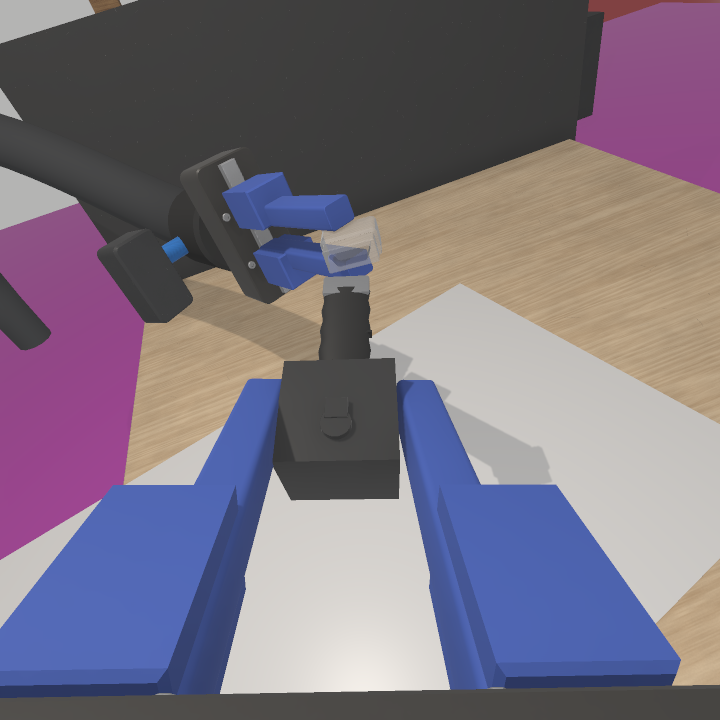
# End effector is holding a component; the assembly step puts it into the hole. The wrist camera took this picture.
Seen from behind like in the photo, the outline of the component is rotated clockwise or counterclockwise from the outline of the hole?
clockwise
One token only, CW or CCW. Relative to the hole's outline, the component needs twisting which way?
CCW
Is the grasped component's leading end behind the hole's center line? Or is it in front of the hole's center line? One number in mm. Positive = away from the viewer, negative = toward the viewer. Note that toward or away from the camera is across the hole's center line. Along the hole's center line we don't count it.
-3
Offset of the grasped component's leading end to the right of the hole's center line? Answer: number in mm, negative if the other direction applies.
-1
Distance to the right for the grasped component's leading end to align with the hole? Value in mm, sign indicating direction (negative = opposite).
1
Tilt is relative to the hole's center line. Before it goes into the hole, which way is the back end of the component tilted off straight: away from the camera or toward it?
The back end is tilted 13° away from the camera.
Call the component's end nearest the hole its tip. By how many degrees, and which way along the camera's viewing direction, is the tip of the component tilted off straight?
13° toward the camera
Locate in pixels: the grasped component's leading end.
(346, 281)
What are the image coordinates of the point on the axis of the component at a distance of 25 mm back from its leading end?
(345, 327)
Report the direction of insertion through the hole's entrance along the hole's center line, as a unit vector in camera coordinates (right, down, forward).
[0.00, -0.64, 0.76]
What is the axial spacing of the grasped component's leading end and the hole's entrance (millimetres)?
27 mm
